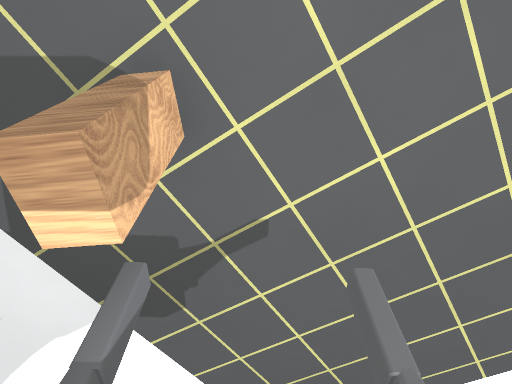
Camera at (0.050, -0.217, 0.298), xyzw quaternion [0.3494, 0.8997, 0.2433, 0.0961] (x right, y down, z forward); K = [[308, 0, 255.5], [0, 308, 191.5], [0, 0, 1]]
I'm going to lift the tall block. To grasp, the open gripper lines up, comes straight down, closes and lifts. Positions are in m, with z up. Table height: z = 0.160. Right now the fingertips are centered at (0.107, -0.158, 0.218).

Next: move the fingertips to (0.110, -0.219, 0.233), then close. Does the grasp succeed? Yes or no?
Yes

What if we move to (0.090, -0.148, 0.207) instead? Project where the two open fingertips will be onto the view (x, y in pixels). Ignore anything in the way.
(207, 243) and (393, 248)

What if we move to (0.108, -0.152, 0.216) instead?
(165, 278) and (355, 283)

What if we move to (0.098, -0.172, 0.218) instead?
(134, 236) and (349, 242)

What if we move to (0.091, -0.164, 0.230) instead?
(154, 265) and (391, 272)
